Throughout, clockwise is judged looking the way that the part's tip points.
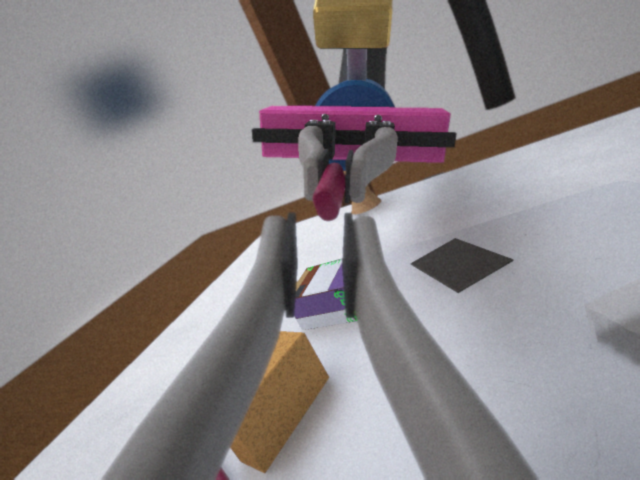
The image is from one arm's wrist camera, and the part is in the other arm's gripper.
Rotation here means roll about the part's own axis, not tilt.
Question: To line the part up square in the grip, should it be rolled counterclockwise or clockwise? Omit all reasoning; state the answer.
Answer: Counterclockwise
